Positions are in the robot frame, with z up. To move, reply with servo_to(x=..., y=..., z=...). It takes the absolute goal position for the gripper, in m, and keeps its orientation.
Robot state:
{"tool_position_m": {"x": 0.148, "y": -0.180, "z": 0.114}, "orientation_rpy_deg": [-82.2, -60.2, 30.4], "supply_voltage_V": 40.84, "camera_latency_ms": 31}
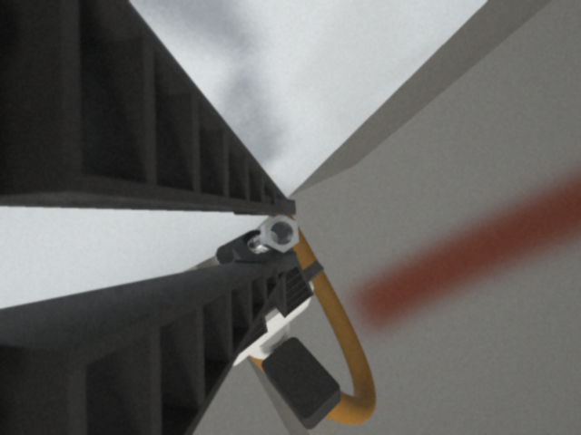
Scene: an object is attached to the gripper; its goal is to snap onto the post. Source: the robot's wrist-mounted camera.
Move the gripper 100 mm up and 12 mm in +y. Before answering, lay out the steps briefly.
Now at {"x": 0.148, "y": -0.180, "z": 0.114}
Move by {"x": 0.000, "y": 0.012, "z": 0.100}
x: 0.148 + 0.000 = 0.148
y: -0.180 + 0.012 = -0.168
z: 0.114 + 0.100 = 0.214
=> servo_to(x=0.148, y=-0.168, z=0.214)
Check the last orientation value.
[-82.2, -60.2, 30.4]
